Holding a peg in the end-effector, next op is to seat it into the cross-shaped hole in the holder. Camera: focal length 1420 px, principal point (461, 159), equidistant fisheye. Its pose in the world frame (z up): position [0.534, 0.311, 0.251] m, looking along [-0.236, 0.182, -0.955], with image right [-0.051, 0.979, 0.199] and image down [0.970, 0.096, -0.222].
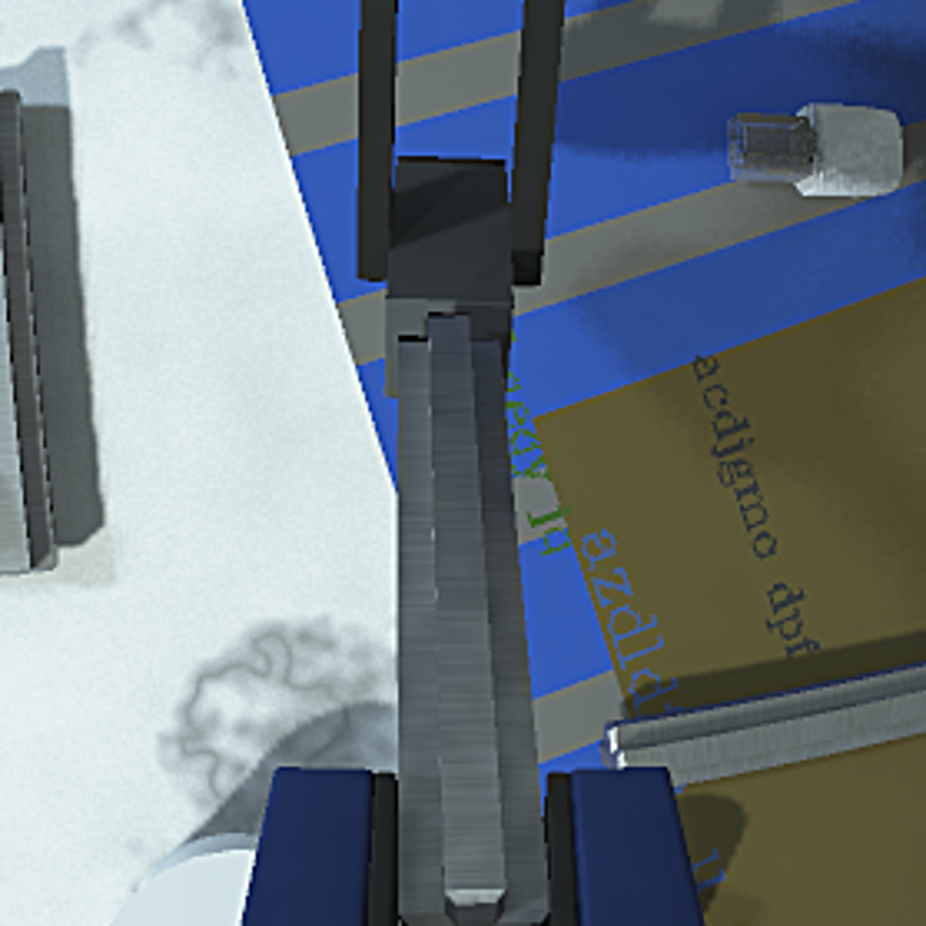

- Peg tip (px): (448, 352)
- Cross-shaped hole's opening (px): (447, 353)
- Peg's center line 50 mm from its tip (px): (461, 648)
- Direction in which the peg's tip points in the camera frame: [-0.03, -0.50, 0.87]
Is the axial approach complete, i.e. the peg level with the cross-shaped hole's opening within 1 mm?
No
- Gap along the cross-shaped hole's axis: 0.50 cm
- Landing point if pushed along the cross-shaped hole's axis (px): (448, 329)
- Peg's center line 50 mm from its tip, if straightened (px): (445, 647)
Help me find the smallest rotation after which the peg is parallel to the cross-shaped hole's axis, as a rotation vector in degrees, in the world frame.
[1, 0, -1]
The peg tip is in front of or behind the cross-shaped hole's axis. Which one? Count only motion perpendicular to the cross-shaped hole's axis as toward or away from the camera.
In front
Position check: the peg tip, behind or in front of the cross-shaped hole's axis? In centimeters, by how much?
In front, 0.39 cm
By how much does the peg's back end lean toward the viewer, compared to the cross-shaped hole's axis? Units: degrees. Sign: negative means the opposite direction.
0
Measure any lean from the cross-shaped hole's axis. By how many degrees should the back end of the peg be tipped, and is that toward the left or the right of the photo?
2°, toward the left.
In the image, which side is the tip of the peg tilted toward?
Left
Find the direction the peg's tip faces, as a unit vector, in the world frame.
[-0.69, 0.08, -0.72]
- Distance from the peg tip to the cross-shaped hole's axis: 0.39 cm
